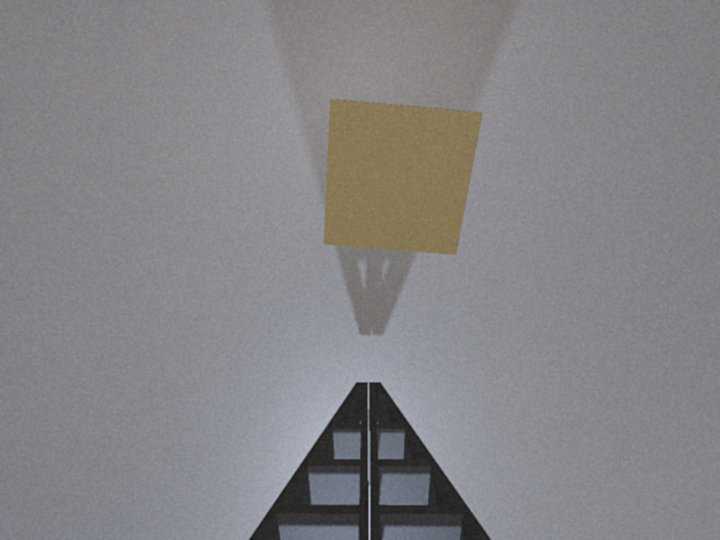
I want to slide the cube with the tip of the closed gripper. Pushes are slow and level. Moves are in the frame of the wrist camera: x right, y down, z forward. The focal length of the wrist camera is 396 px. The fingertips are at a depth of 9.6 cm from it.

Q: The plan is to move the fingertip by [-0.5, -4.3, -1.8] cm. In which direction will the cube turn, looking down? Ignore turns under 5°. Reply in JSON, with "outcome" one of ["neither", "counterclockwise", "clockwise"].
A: {"outcome": "clockwise"}
